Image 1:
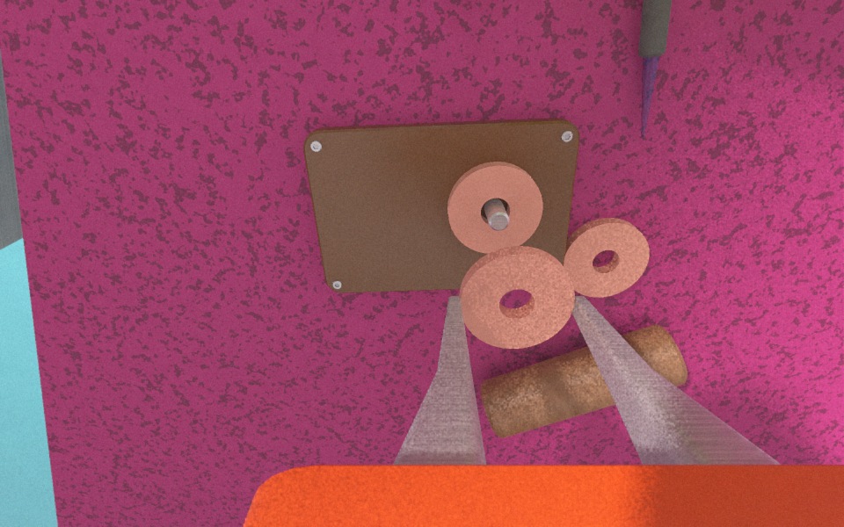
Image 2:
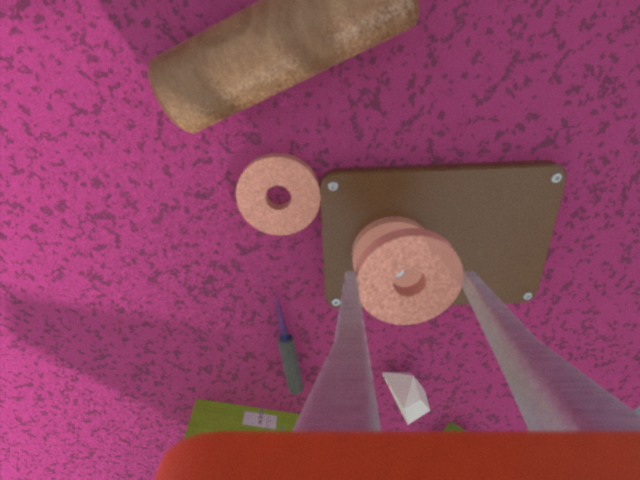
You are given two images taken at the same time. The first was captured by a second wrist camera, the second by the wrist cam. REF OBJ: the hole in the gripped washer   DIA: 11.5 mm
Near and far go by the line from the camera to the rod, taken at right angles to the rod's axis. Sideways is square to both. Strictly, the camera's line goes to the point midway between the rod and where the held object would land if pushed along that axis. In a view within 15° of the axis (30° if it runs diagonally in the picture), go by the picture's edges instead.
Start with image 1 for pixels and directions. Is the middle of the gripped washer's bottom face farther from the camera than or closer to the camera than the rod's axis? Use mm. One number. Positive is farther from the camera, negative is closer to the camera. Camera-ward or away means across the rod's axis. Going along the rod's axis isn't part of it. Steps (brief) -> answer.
Image 1: leading end at (514, 294), rod at (499, 222)
Image 2: leading end at (406, 273), rod at (397, 271)
Let g be the gap along the axis, d the offset away from image 1's camera, and s the offset to the right in image 1
s ≈ -3.8 mm
In image 1 it looks 24.4 mm out along the axis: 0.42 g + 0.91 d + 0.02 s = 24.4
In image 2 it looks 1.7 mm out along the axis: 0.56 g - 0.83 d + 0.05 s = 1.7
Solving: g = 25.7 mm, d = 15.0 mm
So: 15.0
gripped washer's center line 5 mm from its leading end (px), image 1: (516, 302)
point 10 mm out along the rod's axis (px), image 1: (503, 233)
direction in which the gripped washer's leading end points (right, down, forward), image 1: [0.03, -0.48, 0.88]
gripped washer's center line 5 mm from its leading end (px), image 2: (409, 281)
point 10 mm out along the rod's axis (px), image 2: (401, 284)
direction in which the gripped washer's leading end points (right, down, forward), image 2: [-0.03, -0.47, 0.88]
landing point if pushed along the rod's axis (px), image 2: (394, 239)
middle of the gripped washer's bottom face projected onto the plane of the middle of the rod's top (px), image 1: (502, 259)
